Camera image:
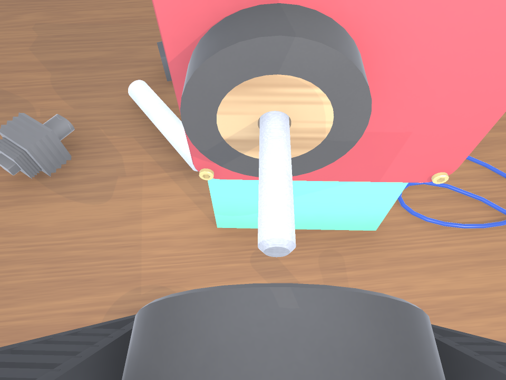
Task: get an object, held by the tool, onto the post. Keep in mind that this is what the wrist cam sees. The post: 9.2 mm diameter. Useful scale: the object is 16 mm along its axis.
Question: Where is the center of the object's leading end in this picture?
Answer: (278, 325)
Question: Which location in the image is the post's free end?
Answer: (276, 252)
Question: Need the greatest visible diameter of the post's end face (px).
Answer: 26
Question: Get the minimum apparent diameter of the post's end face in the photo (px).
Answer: 10
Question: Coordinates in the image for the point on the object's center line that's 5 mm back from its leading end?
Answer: (278, 351)
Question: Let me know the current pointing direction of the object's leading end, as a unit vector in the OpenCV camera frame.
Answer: [0.02, -0.83, 0.55]
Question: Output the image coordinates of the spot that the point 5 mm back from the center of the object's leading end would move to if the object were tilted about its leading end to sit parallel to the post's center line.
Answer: (278, 351)
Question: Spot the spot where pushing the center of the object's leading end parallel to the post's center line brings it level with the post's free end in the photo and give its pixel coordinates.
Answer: (276, 252)
